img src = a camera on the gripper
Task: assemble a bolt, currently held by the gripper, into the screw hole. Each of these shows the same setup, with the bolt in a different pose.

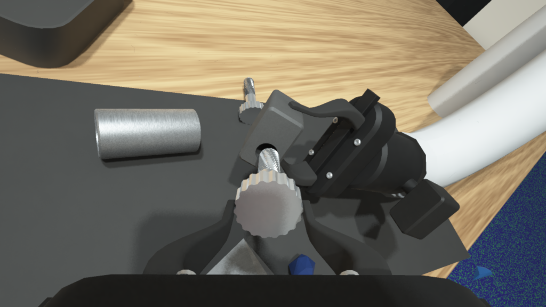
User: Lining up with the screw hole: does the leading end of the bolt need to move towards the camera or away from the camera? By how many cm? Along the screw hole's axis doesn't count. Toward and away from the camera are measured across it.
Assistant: 0.04 cm towards

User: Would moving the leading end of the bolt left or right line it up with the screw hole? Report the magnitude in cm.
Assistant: 0.19 cm left

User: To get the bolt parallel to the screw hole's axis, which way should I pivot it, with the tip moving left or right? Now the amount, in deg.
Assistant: 4° right

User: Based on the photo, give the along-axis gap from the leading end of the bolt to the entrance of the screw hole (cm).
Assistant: 0.30

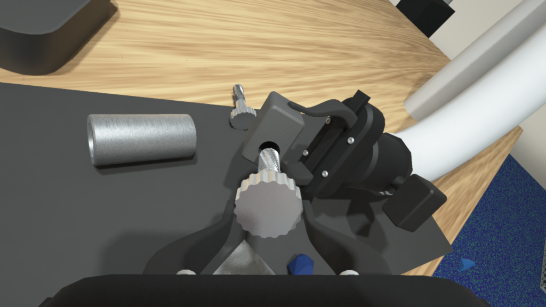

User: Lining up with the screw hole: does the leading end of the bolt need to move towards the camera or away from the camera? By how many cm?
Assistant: 0.00 cm

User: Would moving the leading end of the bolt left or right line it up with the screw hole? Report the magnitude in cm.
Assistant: 0.00 cm

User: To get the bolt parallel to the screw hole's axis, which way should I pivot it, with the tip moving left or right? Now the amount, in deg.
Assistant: 0°

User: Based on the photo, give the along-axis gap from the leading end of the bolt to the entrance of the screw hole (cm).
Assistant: 0.80

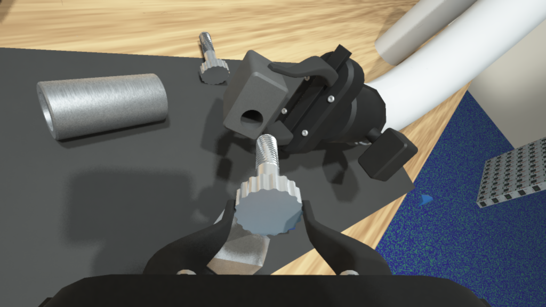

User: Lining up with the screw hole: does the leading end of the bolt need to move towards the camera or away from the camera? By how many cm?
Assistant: 0.85 cm towards

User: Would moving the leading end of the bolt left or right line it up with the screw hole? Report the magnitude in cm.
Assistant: 0.61 cm left

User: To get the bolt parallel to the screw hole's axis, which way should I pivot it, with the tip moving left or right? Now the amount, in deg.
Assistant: 5° left

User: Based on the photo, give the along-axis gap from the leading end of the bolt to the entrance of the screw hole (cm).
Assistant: 1.30

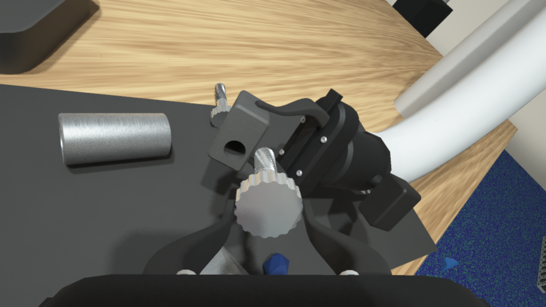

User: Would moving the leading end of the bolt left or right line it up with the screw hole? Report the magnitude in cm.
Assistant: 1.78 cm left

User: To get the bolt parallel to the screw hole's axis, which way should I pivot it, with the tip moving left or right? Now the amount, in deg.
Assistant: 3° right

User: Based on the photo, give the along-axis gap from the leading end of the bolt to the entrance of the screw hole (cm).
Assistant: 0.79

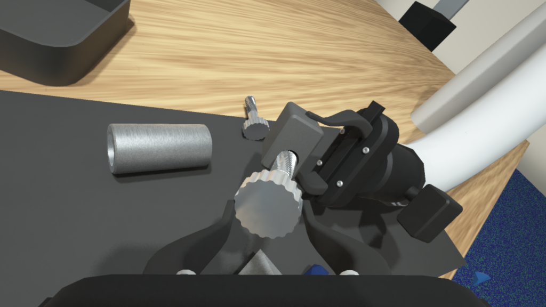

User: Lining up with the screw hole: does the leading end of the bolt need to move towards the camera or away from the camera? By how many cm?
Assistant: 0.43 cm away

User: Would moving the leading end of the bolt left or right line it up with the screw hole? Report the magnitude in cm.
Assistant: 0.07 cm right

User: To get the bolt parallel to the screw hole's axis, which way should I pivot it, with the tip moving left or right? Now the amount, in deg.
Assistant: 12° left

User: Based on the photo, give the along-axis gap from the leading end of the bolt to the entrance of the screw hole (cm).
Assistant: 0.92

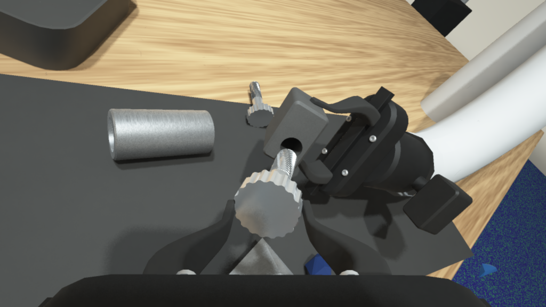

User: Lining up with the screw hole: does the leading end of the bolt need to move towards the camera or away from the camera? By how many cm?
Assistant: 0.33 cm towards

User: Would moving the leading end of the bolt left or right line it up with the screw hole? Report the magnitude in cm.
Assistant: 0.27 cm right

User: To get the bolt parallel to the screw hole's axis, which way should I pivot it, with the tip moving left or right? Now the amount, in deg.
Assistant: 10° left

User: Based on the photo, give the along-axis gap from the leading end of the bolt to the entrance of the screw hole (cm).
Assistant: 0.64

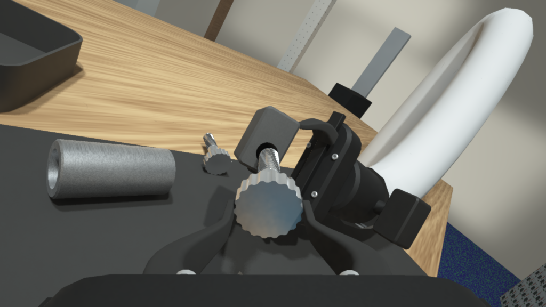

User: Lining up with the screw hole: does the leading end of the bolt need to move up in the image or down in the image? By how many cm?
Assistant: 0.17 cm up

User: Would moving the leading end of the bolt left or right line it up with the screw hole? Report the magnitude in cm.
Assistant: 0.06 cm left

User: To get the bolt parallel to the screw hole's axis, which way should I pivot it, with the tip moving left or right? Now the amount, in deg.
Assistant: 11° left

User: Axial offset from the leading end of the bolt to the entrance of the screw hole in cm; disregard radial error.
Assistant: Can't tell exactly from nearly end-on: about 0.00 to 1.70 cm. A side view would help.

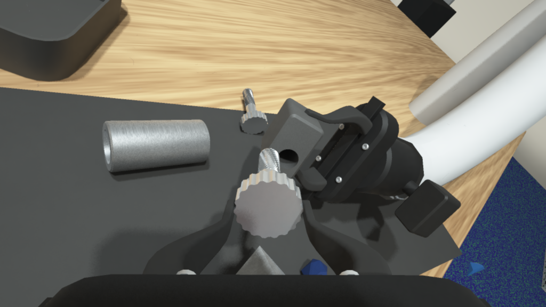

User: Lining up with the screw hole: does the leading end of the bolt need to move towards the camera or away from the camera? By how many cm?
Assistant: 0.53 cm away

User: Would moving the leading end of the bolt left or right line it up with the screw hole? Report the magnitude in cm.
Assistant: 1.10 cm right

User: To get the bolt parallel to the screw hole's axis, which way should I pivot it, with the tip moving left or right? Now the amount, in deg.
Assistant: 0°

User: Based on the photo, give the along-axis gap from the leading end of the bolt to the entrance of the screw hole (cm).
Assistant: 0.64
